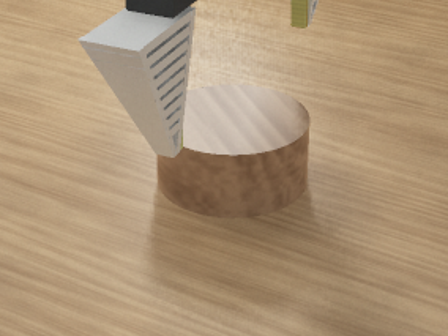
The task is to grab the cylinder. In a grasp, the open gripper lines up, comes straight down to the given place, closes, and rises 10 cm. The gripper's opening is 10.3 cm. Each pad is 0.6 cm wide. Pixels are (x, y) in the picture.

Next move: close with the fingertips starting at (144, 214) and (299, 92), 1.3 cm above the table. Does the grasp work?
Yes
